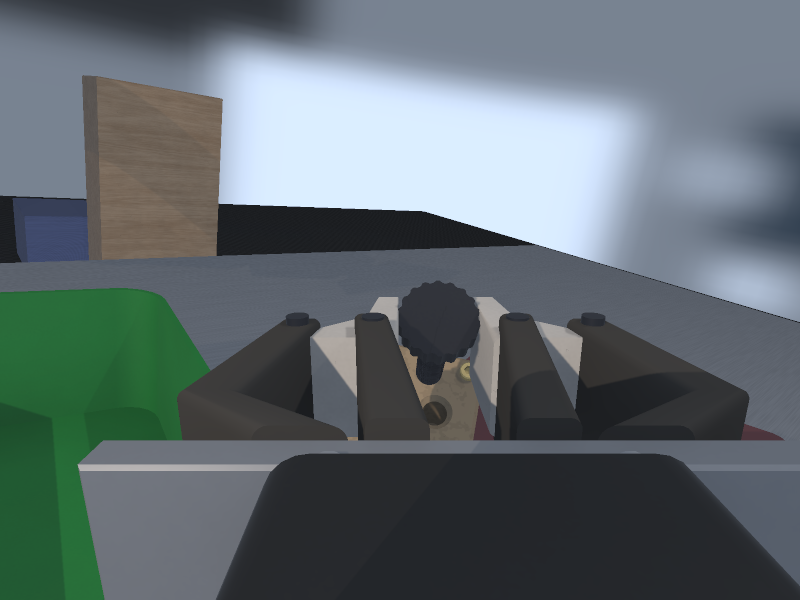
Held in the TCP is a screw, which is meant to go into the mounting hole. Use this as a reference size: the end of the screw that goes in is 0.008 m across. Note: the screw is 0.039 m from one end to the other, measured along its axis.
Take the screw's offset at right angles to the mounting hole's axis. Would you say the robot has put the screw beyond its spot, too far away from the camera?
Yes

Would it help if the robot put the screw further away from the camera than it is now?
No

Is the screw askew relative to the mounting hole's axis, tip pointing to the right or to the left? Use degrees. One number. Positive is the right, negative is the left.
-1

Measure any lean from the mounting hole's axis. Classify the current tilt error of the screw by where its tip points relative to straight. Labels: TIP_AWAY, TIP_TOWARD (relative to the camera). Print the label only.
TIP_AWAY

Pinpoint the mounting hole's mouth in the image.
(434, 411)

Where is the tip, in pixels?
(428, 372)

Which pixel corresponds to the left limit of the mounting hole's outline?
(422, 409)

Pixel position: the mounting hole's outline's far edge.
(436, 399)

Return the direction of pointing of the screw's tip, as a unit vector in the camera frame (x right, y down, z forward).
[-0.01, 0.46, 0.89]

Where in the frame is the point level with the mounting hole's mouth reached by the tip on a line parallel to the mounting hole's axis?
(425, 404)

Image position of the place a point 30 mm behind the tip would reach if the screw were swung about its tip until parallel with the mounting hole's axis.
(434, 321)
